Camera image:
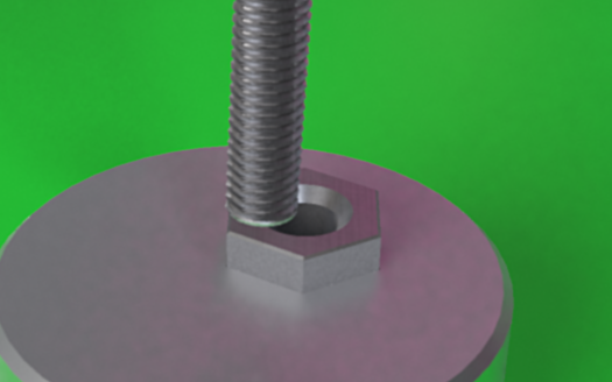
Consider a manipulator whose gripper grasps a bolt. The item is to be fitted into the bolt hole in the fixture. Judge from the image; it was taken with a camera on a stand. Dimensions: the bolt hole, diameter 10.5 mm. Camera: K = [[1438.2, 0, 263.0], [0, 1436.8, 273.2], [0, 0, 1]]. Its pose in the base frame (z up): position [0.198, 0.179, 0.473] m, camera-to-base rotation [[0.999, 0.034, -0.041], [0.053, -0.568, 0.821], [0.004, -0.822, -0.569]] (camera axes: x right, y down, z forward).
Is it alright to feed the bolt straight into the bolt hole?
Not yet. Swing the bolt's tail end 2 degrees left, pivoting on its bottom. Shift the bolt 6.0 mm right and 15.9 mm away from the camera. Then push it straight in.

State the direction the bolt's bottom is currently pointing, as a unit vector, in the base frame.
[-0.04, -0.01, -1.00]

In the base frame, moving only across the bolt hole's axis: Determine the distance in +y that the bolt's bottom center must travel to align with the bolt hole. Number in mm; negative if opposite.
16.1

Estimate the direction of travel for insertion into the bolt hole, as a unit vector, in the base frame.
[0.00, 0.00, -1.00]

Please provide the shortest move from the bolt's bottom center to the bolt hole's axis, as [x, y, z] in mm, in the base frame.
[5.5, 16.1, 0.0]

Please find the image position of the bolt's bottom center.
[261, 208]

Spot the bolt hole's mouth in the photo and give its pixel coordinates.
[304, 209]

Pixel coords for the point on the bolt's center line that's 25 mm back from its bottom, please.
[270, 39]

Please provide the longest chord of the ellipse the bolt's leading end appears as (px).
70 px

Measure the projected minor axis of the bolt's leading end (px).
37 px

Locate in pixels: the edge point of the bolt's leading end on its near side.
[261, 227]

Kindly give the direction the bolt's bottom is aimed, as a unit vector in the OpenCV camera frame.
[-0.05, 0.83, 0.56]

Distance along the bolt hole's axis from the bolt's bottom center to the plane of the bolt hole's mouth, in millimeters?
10.1 mm

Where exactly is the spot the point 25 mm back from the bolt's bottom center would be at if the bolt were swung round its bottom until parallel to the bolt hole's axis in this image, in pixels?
[262, 39]
